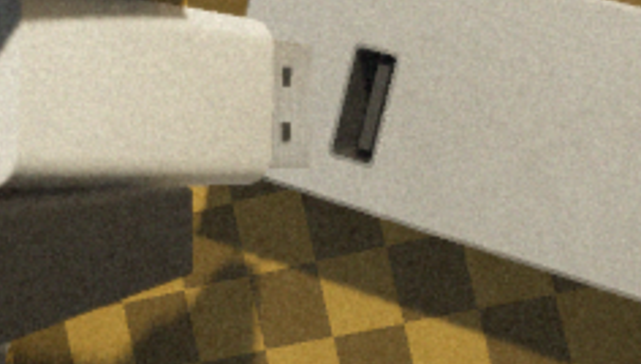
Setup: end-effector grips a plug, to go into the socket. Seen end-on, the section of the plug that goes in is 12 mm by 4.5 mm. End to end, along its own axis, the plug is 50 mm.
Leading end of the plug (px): [292, 106]
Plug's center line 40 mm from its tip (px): [54, 87]
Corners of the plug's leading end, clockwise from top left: [273, 46], [313, 45], [311, 167], [270, 166]
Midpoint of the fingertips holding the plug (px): [92, 88]
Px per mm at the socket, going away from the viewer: 8.5
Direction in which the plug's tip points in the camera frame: [0.49, 0.05, 0.87]
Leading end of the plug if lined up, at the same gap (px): [293, 107]
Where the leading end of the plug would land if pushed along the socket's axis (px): [363, 104]
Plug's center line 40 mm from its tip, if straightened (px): [78, 112]
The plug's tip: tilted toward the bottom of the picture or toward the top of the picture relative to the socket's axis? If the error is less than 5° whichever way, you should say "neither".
neither
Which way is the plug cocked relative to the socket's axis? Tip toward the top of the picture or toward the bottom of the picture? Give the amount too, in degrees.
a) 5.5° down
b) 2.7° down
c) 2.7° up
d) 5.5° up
b
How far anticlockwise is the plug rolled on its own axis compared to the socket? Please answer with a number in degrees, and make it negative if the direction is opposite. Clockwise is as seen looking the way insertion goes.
14.9
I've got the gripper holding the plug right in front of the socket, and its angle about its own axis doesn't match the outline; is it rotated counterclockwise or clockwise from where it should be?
It's rotated 14.9° counterclockwise from where it should be.
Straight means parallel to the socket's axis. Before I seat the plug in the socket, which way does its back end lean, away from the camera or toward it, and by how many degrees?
Away from the camera, by 3.1 degrees.
